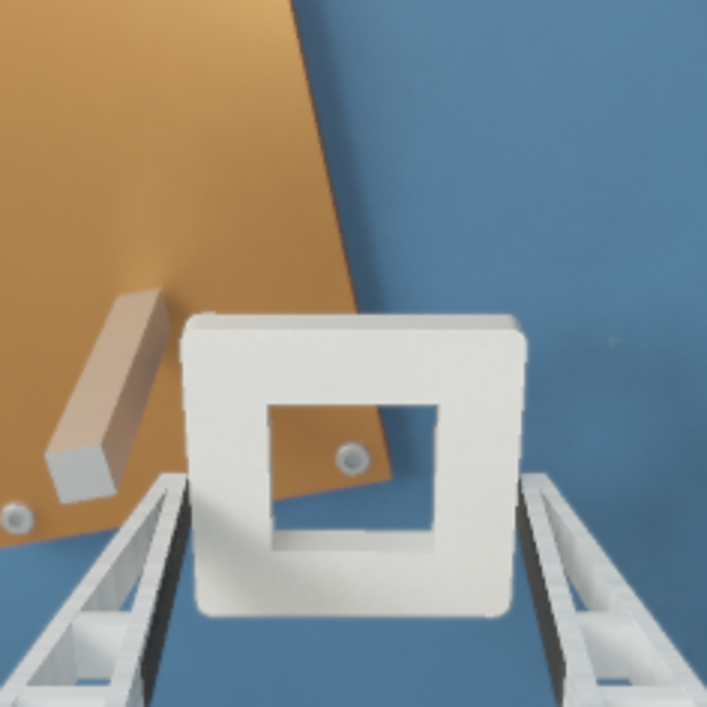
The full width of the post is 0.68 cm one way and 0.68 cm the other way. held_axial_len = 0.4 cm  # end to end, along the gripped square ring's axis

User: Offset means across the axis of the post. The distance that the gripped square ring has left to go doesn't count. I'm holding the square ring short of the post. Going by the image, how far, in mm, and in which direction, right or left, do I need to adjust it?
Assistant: 30.6 mm, left

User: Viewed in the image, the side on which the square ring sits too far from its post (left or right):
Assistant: Right

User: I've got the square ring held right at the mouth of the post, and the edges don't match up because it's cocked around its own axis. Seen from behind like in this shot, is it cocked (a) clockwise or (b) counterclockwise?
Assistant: a

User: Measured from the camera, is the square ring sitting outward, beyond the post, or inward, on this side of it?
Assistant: Inward

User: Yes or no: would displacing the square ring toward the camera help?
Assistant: No

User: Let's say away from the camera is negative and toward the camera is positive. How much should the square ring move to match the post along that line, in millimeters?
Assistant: -11.2 mm
